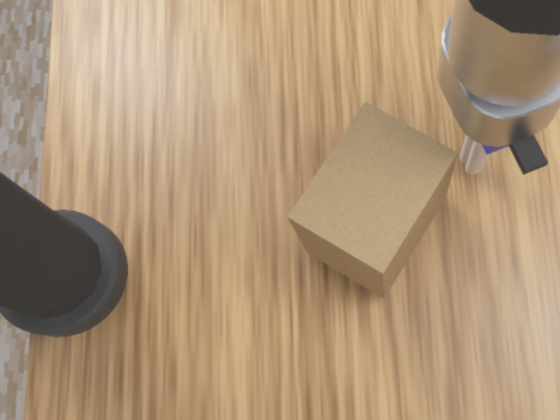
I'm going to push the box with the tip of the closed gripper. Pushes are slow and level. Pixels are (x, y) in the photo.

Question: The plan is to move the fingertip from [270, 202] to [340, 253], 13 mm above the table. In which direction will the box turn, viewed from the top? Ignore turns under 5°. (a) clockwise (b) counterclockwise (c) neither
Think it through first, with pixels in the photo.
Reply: In the photo, it goes mostly right.
The center of mass is at [375, 207]. Projected to the push's height, it's at [376, 220].
The push's line passes below the center of mass.
Pushing right, below the center of mass, turns it counterclockwise.
Answer: b
